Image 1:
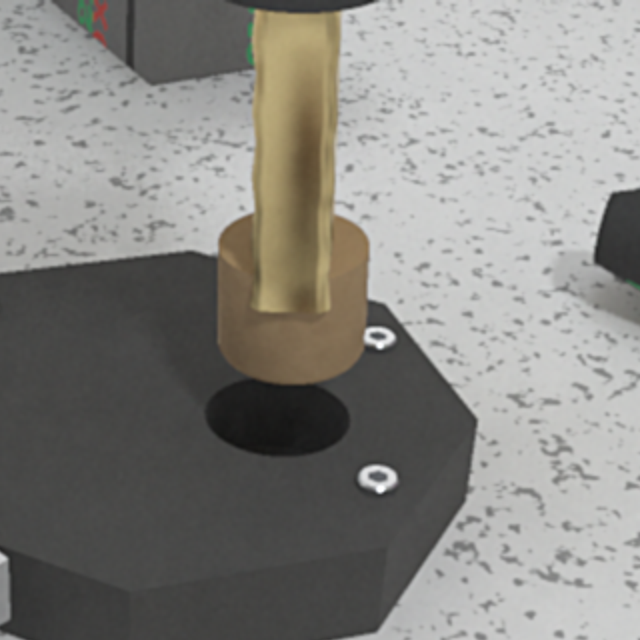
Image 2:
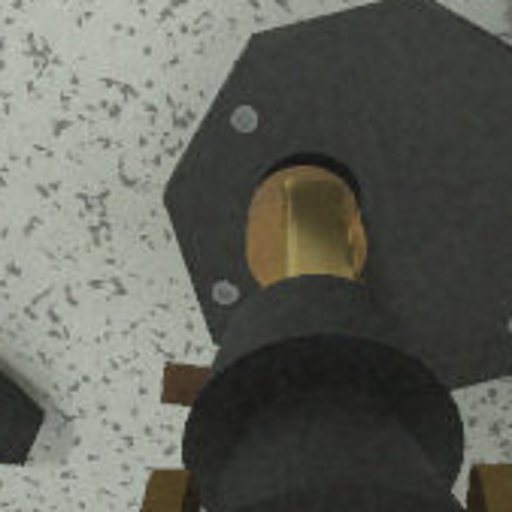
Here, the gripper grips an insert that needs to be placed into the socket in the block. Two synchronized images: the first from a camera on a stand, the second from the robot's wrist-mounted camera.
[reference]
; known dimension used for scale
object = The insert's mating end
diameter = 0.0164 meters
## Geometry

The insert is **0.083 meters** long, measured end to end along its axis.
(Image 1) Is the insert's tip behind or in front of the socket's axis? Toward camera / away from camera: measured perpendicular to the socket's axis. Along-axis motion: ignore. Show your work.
Image 1: tip at (291, 345), socket at (277, 415)
Image 2: tip at (303, 216), socket at (309, 202)
Let g be the gap along the axis, d the offset away from image 1's camera, and s the offset to the right in image 1
s ≈ 1.0 mm
In image 1 it looks 7.9 mm out along the axis: 0.84 g + 0.55 d = 7.9
In image 2 it looks 2.1 mm out along the axis: 0.37 g + 0.92 d - 0.09 s = 2.1
Solving: g = 10.7 mm, d = -1.9 mm
Final answer: In front
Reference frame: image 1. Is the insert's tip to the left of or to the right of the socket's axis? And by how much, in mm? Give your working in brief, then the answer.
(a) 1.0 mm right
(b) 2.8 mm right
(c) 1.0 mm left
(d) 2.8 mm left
Tip at (291, 345), socket at (277, 415)
Gap along the axis ≈ 10.7 mm
Pushed straight in, it lands at (285, 425)
Its miss has a component of 8.5 px to the right
Scale that way ≈ 8.67 px/mm
Offset = 8.5 / 8.67 = 1.0 mm
Final answer: a
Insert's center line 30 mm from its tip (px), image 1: (297, 95)
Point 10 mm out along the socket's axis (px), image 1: (282, 341)
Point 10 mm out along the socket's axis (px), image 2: (308, 226)
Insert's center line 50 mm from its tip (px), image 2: (318, 390)
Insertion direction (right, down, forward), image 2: [0.00, -0.20, 0.98]
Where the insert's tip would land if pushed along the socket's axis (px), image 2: (304, 190)
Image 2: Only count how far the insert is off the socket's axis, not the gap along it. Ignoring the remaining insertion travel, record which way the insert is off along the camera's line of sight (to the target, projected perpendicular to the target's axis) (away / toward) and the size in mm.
Toward, 2.0 mm
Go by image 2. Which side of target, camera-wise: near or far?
Near.
